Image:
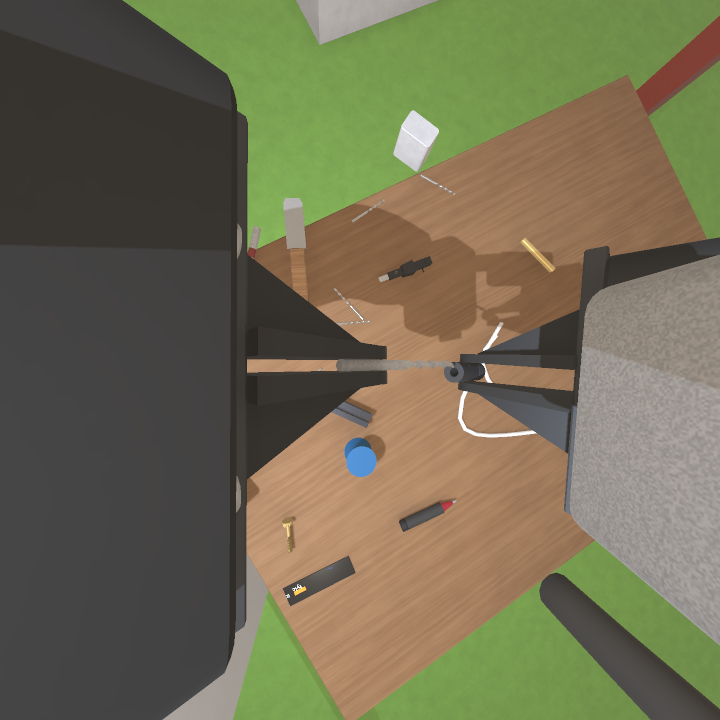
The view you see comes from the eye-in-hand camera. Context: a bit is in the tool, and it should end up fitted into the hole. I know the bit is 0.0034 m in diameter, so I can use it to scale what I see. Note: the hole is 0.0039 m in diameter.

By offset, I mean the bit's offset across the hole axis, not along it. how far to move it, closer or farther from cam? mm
farther, 1.4 mm

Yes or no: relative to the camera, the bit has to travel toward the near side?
No

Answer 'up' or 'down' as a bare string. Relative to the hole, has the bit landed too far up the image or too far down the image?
up
